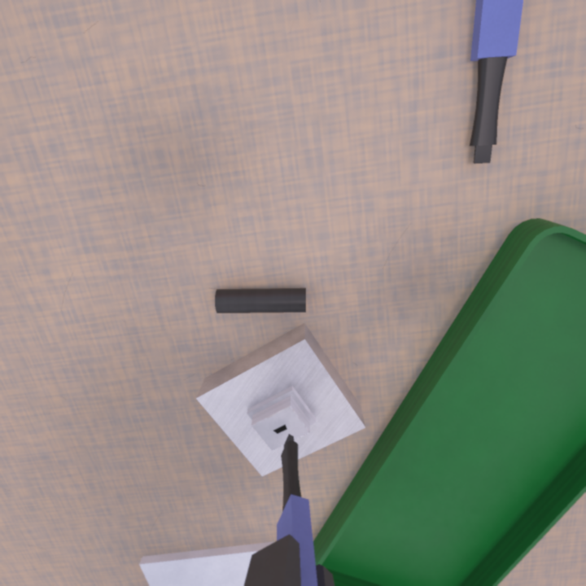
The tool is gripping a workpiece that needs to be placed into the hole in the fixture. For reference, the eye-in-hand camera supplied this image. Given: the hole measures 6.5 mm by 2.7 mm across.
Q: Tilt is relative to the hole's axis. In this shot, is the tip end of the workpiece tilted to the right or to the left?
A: It's tilted to the left.
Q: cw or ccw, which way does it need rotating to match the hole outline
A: cw
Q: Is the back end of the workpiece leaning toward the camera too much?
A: Yes
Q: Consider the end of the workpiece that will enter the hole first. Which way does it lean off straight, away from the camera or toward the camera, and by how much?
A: Away from the camera, 3°
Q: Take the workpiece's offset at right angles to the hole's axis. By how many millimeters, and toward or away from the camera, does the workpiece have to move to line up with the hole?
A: 2 mm away from the camera.
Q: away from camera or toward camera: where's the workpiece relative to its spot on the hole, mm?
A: toward camera, 2 mm
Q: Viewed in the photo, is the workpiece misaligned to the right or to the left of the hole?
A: Right
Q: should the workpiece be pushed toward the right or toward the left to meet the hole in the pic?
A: toward the left
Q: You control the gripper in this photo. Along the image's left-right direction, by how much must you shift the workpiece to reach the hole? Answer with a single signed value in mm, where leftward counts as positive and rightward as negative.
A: +4 mm
